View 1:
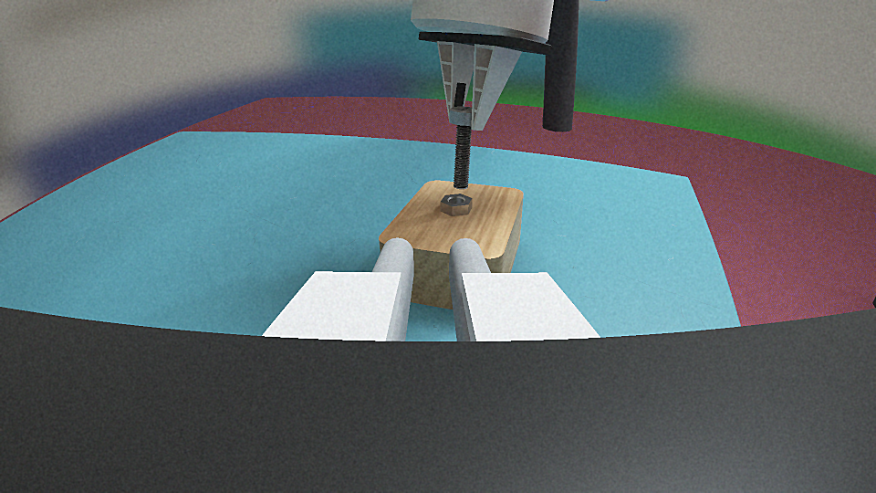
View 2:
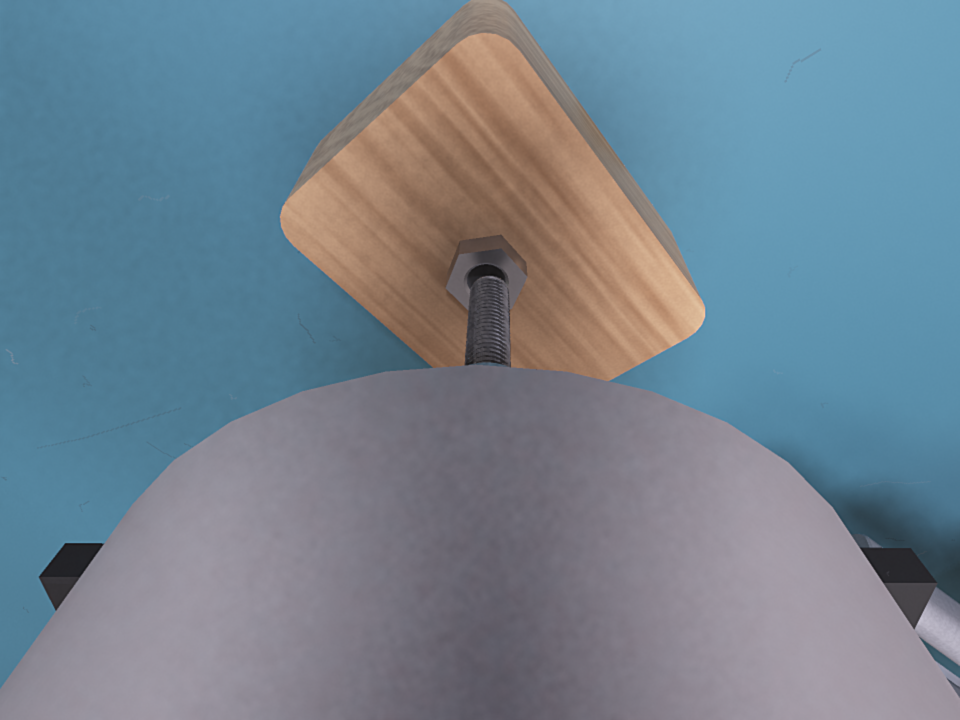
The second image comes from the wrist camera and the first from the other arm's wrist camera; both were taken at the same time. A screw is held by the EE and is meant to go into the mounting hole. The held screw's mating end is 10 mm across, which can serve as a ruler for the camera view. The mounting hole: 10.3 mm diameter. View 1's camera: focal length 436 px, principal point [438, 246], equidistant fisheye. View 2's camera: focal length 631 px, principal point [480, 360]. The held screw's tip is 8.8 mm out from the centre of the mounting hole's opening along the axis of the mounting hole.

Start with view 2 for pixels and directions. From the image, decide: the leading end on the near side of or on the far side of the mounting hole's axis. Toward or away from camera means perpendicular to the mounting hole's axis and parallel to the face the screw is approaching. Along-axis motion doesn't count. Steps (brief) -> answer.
View 2: leading end at [489, 292], mounting hole at [486, 282]
View 1: leading end at [460, 187], mounting hole at [456, 199]
Let g be the gap along the axis, d the offset away from view 2's camera, and s the offset to the right in view 2
s ≈ 0.9 mm
In view 2 it looks 2.4 mm out along the axis: 0.54 g + 0.84 d = 2.4
In view 1 it looks 8.4 mm out along the axis: 0.91 g - 0.23 d - 0.34 s = 8.4
Solving: g = 8.9 mm, d = -2.8 mm
=> near side
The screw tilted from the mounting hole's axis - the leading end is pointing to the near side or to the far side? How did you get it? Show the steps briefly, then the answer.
Leading end at [489, 292]
30 mm back along its center line: [487, 362]
If it were straight, that would be at [488, 371]
The difference has a component of 8.0 px to the near side
At about 3.58 px/mm, that's 8.0 / 3.58 = 2.2 mm
Its tail end leans asin(2.2 / 30) = 4° that way, so its leading end points to the far side
=> far side
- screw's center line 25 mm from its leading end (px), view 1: [462, 150]
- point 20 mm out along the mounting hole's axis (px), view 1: [456, 171]
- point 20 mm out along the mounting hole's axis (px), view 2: [485, 328]
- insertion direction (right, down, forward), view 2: [0.02, -0.64, 0.77]
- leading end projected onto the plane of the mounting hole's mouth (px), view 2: [489, 273]
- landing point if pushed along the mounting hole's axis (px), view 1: [460, 199]
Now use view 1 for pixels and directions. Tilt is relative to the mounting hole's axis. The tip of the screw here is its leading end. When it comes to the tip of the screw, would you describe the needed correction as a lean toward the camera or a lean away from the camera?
Away
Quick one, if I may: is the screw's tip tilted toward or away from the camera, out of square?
Toward
